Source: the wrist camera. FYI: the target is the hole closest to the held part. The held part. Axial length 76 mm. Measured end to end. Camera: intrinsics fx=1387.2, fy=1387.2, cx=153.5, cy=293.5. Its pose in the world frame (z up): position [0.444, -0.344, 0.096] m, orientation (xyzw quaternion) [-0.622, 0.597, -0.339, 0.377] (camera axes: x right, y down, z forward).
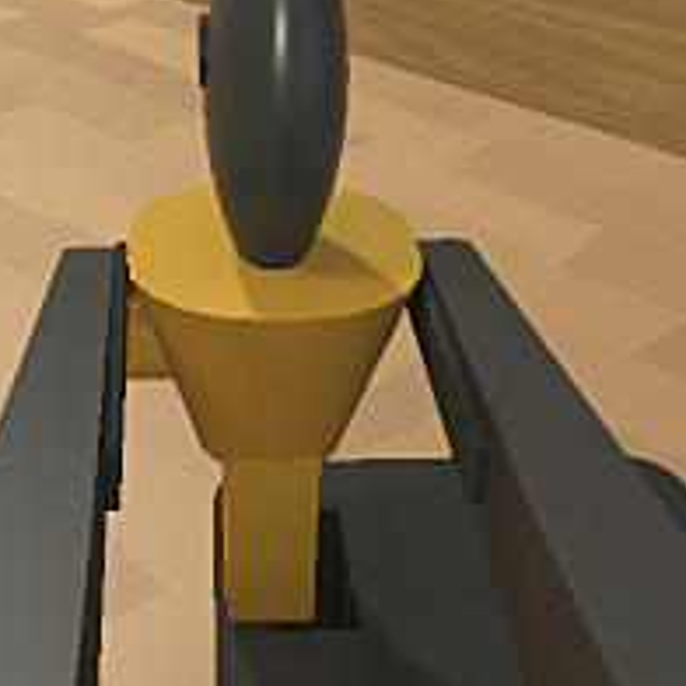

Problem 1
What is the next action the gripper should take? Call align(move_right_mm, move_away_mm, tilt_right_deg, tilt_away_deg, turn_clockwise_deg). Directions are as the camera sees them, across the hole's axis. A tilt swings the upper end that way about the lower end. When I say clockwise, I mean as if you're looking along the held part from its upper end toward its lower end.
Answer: align(4.9, 0.3, 0, -2, 0)

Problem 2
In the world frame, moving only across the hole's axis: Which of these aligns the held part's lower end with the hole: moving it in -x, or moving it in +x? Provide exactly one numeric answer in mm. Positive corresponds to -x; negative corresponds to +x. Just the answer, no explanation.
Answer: 0

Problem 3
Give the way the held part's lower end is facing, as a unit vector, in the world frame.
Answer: [-0.03, 0.01, -1.00]

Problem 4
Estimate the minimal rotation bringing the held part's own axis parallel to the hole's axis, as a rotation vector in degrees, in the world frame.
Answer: [0, -2, 0]

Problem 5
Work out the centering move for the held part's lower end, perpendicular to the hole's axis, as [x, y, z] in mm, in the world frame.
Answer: [0.1, -4.9, 0.0]

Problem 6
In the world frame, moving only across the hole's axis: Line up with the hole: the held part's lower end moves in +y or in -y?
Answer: -y
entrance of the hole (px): (306, 567)
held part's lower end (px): (264, 563)
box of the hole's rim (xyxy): [259, 509, 360, 631]
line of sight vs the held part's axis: 51.6°
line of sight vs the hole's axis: 49.8°

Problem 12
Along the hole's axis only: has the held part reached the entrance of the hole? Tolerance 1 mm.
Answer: yes
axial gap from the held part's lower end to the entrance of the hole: 0 mm
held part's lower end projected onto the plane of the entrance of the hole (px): (264, 566)
